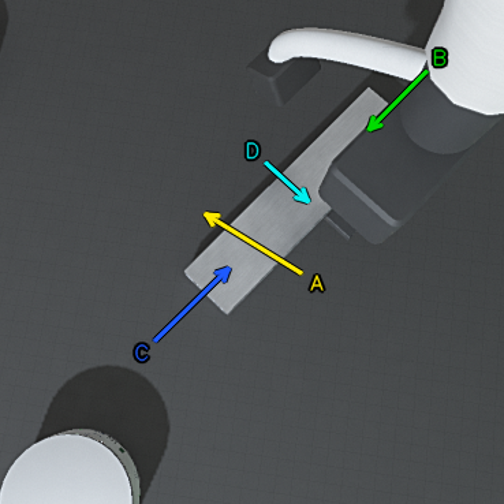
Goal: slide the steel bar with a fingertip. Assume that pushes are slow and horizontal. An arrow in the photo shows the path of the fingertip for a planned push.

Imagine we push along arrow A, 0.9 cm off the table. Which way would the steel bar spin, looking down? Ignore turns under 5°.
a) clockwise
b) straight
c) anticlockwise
a
